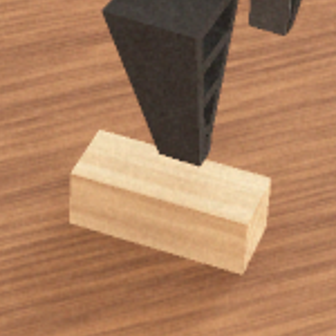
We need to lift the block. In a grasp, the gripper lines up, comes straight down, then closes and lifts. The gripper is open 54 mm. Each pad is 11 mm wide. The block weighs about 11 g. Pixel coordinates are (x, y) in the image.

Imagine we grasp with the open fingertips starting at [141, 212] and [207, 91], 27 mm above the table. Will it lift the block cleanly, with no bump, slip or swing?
No
